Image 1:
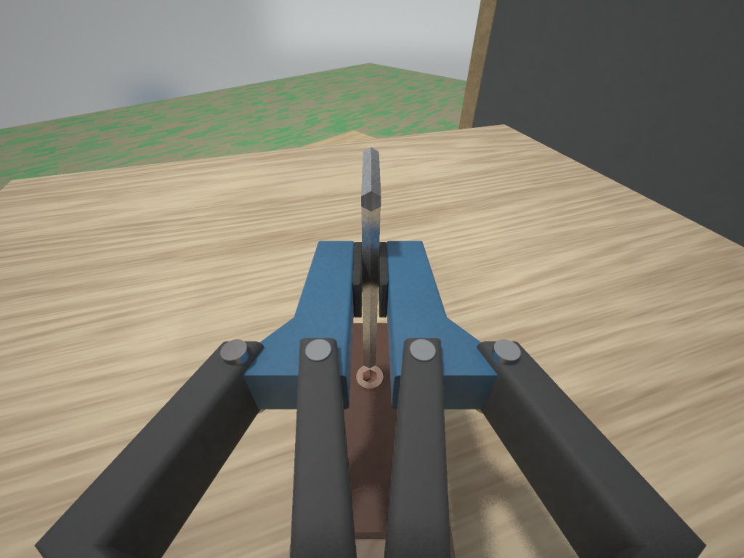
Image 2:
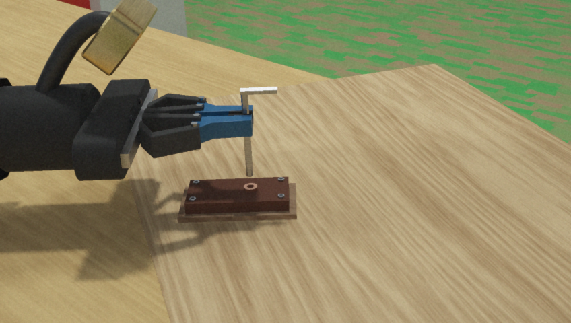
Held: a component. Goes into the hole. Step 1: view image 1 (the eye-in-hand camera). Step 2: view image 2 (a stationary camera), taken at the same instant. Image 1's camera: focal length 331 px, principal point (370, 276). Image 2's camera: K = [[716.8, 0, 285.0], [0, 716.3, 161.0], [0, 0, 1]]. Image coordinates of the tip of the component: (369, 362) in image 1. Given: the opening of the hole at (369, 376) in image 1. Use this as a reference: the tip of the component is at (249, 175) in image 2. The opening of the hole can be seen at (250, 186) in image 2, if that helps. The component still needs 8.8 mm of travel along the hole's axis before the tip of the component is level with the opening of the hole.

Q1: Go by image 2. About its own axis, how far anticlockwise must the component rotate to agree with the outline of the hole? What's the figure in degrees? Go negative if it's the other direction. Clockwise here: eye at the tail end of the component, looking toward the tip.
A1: 0
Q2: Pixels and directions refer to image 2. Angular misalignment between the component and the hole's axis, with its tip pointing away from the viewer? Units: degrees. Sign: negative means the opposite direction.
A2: 0
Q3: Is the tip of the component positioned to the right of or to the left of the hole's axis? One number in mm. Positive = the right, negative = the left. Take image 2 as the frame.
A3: 0.0
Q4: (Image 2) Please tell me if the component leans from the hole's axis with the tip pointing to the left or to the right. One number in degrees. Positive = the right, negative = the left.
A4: 0
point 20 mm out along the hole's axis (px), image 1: (369, 343)
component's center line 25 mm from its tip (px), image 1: (370, 316)
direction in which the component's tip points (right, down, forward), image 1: [-0.01, 0.75, 0.66]
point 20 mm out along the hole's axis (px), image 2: (248, 162)
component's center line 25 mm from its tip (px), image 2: (247, 145)
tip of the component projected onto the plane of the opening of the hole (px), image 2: (250, 186)
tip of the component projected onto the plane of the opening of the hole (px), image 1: (369, 376)
